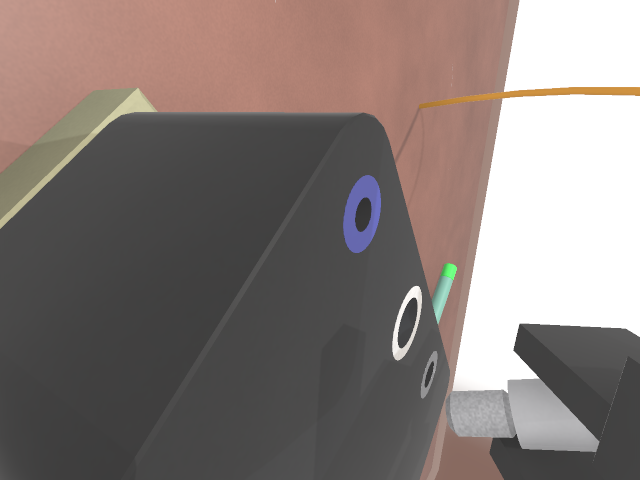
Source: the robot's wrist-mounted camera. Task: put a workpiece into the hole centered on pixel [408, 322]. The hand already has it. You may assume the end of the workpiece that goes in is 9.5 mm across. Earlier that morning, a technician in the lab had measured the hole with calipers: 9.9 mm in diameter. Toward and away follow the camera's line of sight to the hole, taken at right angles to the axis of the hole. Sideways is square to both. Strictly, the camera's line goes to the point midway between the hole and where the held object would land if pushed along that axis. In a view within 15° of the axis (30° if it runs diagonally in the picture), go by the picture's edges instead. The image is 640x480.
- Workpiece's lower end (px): [449, 413]
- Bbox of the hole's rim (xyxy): [397, 297, 417, 348]
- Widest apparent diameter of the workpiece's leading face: 31 px
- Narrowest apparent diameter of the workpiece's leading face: 7 px
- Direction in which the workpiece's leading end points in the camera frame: [-0.85, 0.23, 0.47]
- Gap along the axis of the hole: 7.2 mm
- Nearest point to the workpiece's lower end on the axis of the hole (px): [446, 335]
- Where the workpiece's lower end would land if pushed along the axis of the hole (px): [420, 400]
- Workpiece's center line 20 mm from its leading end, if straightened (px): [548, 456]
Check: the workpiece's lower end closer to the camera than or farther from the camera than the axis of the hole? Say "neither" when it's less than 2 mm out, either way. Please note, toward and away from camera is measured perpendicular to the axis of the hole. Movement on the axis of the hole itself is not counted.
Farther
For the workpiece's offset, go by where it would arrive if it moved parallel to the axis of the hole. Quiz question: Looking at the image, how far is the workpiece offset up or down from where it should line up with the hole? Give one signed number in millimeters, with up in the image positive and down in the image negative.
-14.1 mm
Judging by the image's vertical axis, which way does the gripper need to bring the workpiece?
Up
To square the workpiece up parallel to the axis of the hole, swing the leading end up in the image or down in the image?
Up
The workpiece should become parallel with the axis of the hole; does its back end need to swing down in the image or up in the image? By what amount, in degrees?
Down, 23.7 deg
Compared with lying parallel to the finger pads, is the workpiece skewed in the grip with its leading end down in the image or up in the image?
Down
